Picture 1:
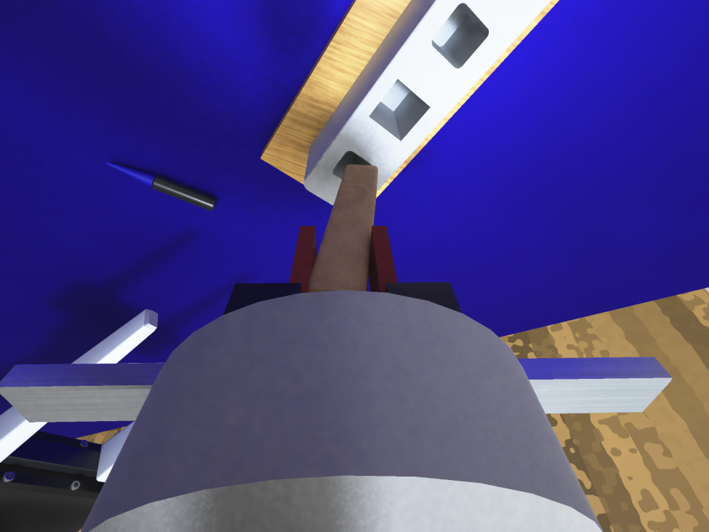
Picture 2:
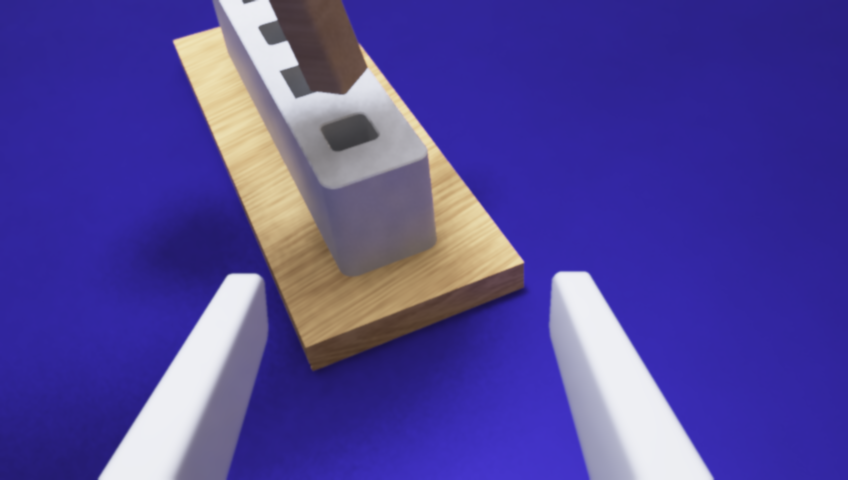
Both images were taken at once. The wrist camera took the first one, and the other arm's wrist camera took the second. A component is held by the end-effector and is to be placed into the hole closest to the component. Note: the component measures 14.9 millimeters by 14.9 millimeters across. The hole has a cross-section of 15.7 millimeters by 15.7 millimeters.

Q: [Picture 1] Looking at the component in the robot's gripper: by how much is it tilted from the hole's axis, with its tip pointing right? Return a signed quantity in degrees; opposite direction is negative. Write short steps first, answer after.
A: Tip at [361, 179]
50 mm back along its center line: [351, 230]
If it were straight, that would be at [365, 250]
The difference has a component of 13.4 px left
At about 2.76 px/mm, that's 13.4 / 2.76 = 4.9 mm
Its back end leans asin(4.9 / 50) = 6° that way, so its tip points right
Answer: 6
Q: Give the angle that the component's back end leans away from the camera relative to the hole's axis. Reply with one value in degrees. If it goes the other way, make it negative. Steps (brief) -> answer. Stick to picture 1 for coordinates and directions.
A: If it were straight, the component would be seen about 31° from end-on
It's seen about 21° from end-on
Its back end leans 31 - 21 = 10° toward the camera, so its tip points away from the camera
Answer: -10
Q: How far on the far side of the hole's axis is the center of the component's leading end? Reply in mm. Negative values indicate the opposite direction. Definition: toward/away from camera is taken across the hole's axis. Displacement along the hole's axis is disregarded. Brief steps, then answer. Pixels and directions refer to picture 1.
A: Picture 1: tip at [361, 179], hole at [352, 169]
Picture 2: tip at [339, 80], hole at [349, 131]
Let g be the gap along the axis, d the offset away from picture 1's camera, and s the offset to the right in picture 1
s ≈ 4.4 mm
In picture 1 it looks 4.7 mm out along the axis: 0.48 g + 0.87 d - 0.02 s = 4.7
In picture 2 it looks 15.9 mm out along the axis: 0.8 g - 0.36 d + 0.48 s = 15.9
Solving: g = 15.8 mm, d = -3.2 mm
Answer: -3.2
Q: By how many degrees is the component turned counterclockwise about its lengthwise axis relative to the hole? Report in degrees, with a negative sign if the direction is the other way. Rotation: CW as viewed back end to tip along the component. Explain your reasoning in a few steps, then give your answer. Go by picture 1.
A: Across its tip, its midline runs from [347, 179] to [375, 180]
Matched to the hole, that would run from [350, 171] to [372, 188]
So it's rolled about 36° counterclockwise
Answer: 36
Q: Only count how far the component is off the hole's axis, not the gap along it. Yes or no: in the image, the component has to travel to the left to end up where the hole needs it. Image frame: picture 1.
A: Yes
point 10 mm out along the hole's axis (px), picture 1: [352, 180]
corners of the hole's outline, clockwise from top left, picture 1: [348, 149], [373, 166], [355, 188], [330, 172]
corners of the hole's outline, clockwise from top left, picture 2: [318, 125], [363, 111], [380, 136], [334, 152]
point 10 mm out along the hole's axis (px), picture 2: [344, 105]
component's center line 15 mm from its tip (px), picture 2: [322, 39]
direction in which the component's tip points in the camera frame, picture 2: [0.28, 0.68, 0.68]
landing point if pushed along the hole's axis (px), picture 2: [347, 121]
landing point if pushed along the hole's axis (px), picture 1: [360, 163]
